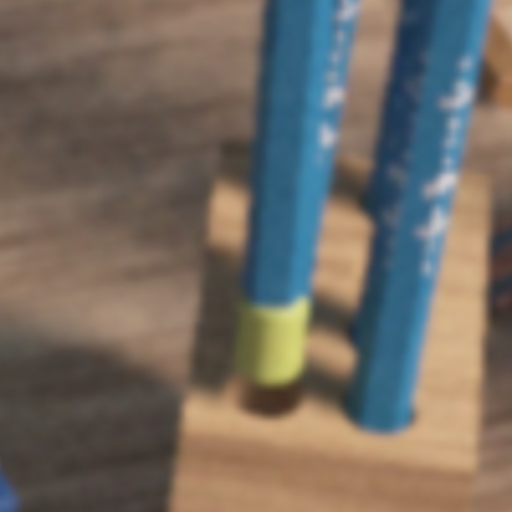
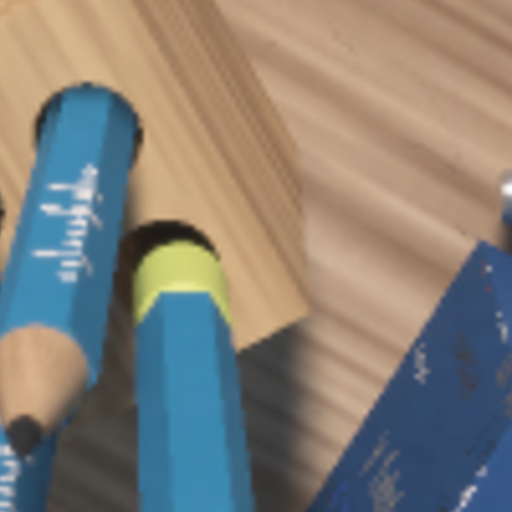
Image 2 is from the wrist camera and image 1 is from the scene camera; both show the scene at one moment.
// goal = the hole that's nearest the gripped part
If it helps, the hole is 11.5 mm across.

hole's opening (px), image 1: x=264, y=394
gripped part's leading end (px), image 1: x=267, y=366
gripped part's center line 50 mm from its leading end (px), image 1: x=292, y=74
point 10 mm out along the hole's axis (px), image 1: x=273, y=339
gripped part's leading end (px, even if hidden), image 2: x=180, y=284
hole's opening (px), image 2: x=166, y=272
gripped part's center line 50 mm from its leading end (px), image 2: x=194, y=479
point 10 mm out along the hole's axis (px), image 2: x=163, y=300
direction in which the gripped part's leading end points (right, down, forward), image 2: [0.03, -0.36, 0.93]
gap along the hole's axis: 0.0063 m
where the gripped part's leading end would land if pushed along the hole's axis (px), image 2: x=181, y=266
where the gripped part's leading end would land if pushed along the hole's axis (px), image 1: x=262, y=401
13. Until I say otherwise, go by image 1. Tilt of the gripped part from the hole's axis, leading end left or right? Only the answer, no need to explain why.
right
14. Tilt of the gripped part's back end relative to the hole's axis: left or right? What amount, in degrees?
left, 3°
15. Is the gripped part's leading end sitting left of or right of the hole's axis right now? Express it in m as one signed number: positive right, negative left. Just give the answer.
-0.0002
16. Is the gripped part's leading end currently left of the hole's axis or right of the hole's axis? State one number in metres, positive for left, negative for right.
+0.0002
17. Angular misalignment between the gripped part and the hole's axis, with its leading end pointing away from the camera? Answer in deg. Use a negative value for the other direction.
+1
